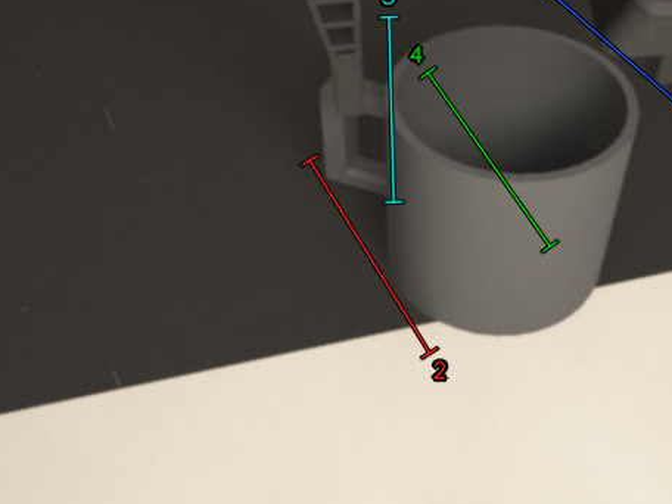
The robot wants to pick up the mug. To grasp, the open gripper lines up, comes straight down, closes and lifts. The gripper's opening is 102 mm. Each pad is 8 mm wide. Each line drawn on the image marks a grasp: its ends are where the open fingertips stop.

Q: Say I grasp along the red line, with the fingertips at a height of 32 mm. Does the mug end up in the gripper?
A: No
